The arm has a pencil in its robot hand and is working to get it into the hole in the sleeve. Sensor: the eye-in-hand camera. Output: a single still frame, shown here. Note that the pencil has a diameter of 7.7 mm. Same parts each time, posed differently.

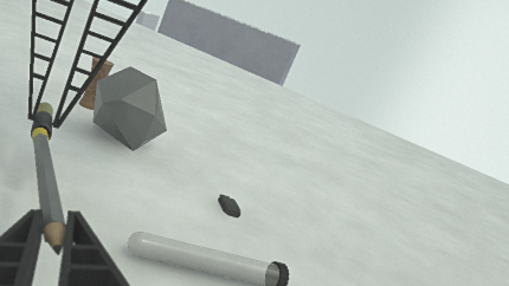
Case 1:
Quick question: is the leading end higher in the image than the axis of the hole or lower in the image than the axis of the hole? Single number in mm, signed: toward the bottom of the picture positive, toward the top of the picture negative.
-2

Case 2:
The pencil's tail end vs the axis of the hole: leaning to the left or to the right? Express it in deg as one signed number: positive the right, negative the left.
4

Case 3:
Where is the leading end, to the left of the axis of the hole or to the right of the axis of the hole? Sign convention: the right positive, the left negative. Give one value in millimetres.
0

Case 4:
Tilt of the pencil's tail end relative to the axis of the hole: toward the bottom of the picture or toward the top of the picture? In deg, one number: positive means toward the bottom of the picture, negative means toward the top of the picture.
-1
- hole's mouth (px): x=41, y=133
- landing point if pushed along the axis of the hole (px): x=40, y=129

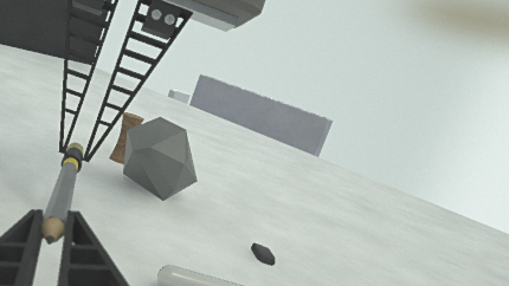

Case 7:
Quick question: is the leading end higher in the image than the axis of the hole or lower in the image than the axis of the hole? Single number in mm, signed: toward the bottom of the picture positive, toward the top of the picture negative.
-1

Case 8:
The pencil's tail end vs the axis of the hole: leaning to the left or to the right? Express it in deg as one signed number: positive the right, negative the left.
0

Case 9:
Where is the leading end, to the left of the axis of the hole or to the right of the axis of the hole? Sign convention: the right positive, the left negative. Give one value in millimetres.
0

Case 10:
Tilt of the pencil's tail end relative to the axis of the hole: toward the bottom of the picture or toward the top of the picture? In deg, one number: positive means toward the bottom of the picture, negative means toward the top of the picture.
0
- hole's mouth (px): x=71, y=164
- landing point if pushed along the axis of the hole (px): x=71, y=162
